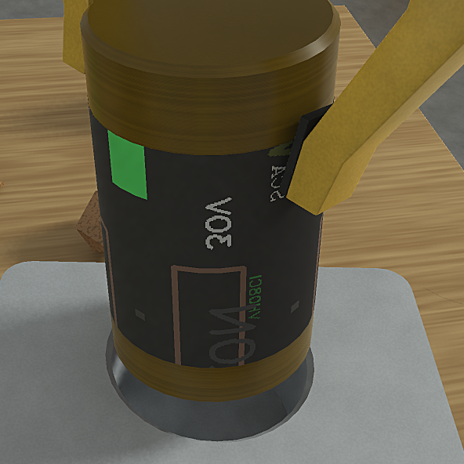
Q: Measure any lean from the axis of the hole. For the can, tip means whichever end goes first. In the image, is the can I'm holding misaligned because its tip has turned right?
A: Yes

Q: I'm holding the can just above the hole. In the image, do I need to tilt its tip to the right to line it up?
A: No

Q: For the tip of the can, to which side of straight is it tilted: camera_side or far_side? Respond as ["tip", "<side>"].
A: ["tip", "camera_side"]

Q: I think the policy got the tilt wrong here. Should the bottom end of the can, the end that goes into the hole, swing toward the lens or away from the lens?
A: away
